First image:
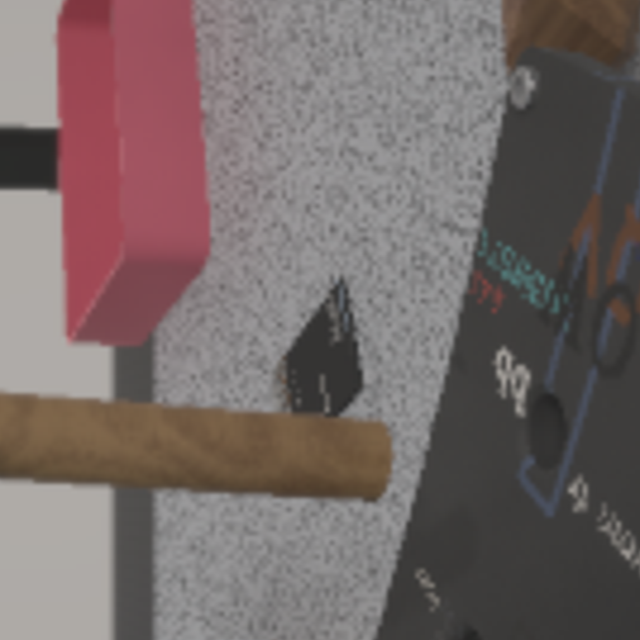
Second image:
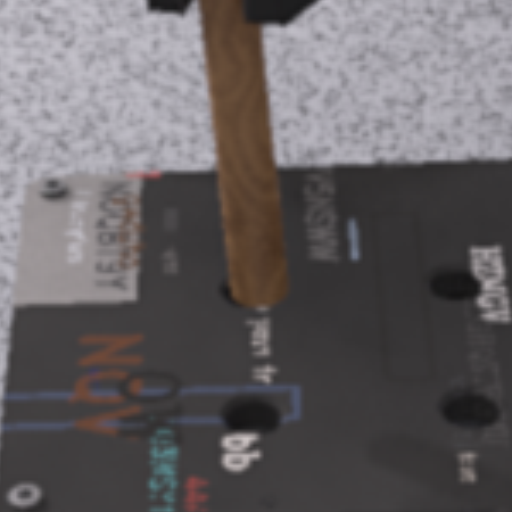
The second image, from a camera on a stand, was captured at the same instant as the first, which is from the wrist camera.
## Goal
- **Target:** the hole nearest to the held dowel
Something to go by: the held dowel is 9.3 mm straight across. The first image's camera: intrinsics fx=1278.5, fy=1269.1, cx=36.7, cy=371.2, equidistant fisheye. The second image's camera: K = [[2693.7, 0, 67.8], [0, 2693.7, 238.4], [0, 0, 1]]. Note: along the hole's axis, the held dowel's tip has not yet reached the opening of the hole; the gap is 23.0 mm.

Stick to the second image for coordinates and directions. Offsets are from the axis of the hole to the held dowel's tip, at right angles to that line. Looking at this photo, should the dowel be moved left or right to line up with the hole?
It should be moved left.
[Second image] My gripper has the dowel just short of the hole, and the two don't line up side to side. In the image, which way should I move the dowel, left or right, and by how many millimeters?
Left, 2 mm
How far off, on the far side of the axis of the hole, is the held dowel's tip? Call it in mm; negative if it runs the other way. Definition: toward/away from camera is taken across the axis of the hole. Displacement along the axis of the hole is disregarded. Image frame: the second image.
3
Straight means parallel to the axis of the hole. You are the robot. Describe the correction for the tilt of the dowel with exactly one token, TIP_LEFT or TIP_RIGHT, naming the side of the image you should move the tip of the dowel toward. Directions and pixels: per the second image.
TIP_LEFT
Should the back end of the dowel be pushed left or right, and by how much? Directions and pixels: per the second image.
Right, 3°
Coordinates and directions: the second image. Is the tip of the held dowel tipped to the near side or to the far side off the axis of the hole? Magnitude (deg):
far side, 2°
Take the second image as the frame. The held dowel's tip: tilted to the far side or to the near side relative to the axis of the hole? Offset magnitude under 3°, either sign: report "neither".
neither
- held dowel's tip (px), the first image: (375, 460)
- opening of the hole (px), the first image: (540, 431)
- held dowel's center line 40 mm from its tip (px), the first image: (23, 437)
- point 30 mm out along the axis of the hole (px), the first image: (312, 431)
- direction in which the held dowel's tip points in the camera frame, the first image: [0.99, 0.08, 0.15]
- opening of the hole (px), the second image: (253, 414)
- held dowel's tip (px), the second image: (260, 290)
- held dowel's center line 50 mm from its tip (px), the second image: (231, 29)
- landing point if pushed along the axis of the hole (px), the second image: (265, 401)
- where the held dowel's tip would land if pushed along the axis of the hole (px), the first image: (548, 459)
